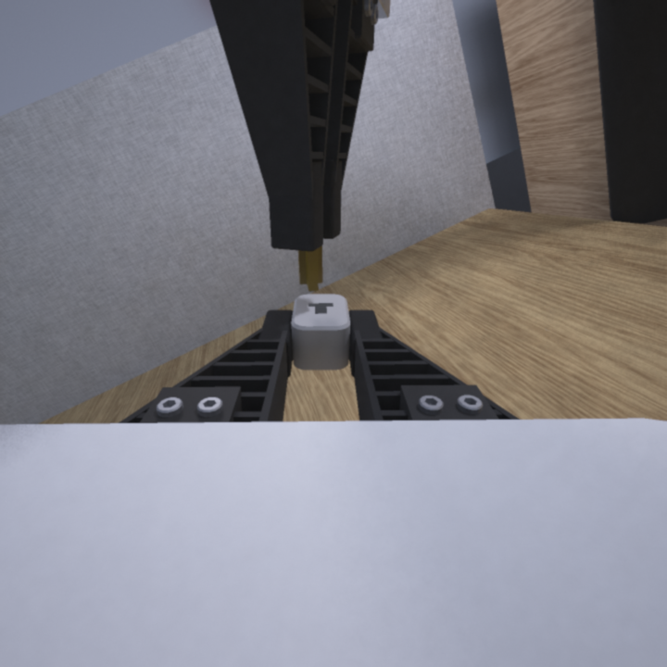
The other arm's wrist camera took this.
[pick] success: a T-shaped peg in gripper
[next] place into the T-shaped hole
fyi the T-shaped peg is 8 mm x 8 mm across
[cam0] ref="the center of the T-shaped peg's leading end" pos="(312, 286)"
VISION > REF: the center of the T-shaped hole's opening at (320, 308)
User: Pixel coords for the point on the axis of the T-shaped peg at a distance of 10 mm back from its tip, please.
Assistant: (311, 259)

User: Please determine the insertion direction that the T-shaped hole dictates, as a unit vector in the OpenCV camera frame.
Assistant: [-0.01, 0.89, 0.46]

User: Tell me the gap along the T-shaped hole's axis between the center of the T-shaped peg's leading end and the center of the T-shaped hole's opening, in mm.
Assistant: 6.7 mm

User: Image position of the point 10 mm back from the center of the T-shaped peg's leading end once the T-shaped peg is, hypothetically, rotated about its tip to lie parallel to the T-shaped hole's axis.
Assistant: (311, 258)

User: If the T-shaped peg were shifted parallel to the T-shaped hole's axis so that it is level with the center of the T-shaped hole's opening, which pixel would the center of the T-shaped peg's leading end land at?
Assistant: (312, 304)

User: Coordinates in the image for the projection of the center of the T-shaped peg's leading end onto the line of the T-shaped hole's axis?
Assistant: (320, 290)

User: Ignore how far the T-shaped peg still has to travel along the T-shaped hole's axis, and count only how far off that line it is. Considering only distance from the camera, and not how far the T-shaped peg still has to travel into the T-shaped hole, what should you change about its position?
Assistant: Move it closer to the camera

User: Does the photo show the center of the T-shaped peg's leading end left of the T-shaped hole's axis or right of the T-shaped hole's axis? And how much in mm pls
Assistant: left, 3.0 mm

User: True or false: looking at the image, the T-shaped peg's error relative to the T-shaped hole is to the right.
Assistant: False

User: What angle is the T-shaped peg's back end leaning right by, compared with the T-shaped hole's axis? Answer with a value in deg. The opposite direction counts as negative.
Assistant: 0

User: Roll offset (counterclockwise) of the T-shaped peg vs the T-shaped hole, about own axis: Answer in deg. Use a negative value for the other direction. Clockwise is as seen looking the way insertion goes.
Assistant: +9

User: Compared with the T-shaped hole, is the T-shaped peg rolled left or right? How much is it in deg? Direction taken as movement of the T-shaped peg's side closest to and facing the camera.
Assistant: right, 9°
